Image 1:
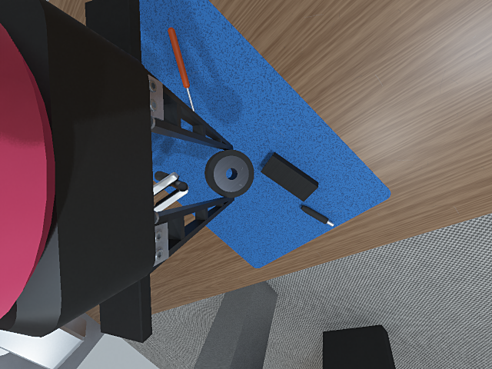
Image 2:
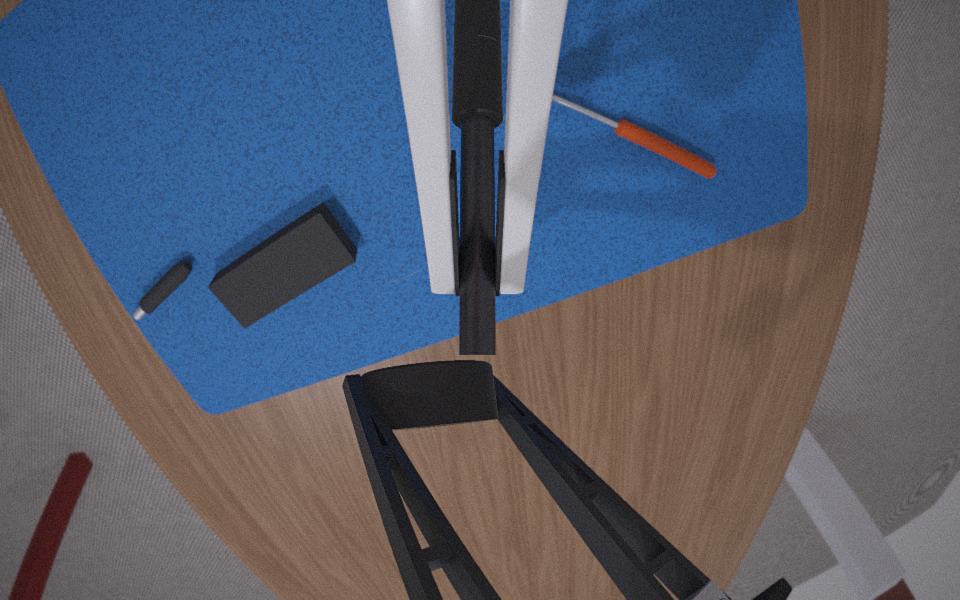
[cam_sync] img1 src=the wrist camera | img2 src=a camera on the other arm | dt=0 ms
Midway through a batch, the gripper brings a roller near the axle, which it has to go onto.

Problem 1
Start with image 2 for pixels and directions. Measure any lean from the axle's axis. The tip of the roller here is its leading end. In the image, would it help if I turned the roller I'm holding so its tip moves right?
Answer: Yes

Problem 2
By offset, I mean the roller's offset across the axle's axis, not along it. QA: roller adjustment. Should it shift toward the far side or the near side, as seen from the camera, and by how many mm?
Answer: Near side, 37.7 mm

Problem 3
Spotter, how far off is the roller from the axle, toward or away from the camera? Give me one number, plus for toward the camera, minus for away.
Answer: -37.7 mm

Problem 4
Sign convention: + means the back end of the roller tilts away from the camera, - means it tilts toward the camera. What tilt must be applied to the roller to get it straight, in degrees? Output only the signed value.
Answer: +8
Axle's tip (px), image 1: [183, 186]
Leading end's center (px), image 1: [226, 172]
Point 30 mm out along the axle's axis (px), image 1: [192, 191]
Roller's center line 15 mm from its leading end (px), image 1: [231, 173]
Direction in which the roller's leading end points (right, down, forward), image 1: [-0.33, -0.11, 0.94]
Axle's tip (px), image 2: [477, 355]
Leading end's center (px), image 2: [425, 370]
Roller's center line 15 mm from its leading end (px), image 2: [430, 420]
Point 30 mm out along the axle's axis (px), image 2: [477, 482]
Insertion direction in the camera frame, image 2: [0.00, -0.99, 0.11]
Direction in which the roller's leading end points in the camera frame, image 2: [-0.12, -0.96, 0.24]
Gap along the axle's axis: 4.7 mm
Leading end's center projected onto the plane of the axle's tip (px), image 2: [425, 355]
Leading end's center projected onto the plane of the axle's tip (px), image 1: [224, 172]

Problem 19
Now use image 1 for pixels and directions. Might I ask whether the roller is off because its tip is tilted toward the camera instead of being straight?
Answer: No

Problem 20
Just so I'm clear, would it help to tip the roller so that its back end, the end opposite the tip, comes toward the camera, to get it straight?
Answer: No

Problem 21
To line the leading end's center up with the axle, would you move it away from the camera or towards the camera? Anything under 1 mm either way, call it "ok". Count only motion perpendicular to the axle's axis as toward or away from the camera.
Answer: Towards

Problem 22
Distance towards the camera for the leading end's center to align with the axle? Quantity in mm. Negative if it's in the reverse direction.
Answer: +33.6
